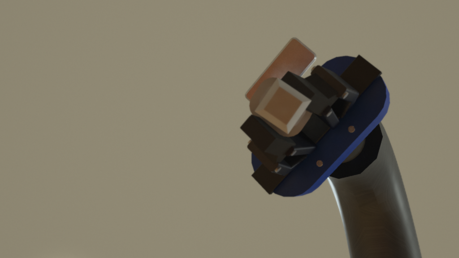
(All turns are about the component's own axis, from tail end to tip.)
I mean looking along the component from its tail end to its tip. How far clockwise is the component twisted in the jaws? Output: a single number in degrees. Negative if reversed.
6.3

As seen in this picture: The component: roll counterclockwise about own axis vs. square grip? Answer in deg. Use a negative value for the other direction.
6.3

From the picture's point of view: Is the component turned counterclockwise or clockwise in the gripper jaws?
Counterclockwise
